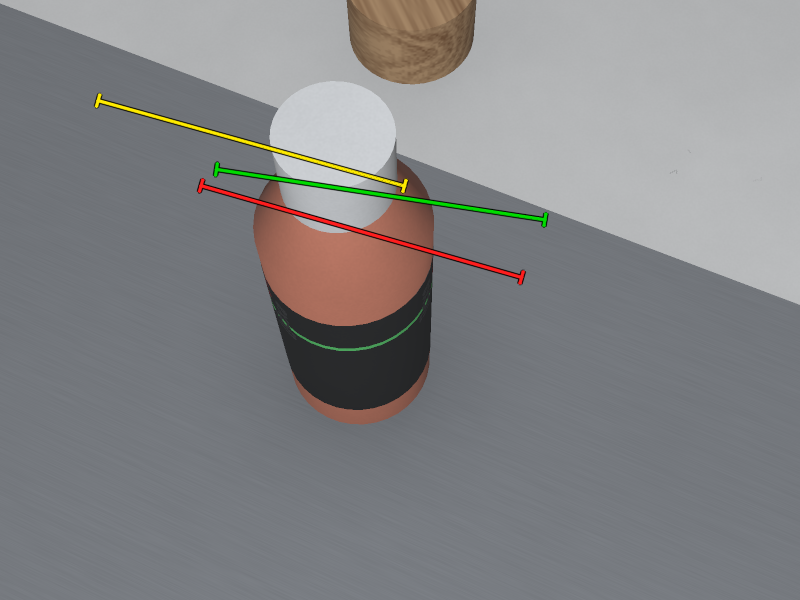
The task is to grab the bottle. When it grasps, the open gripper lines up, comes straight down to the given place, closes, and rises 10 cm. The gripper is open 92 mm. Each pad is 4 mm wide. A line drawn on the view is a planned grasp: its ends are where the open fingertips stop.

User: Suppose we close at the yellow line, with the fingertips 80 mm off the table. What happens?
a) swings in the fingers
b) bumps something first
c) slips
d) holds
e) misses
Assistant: b
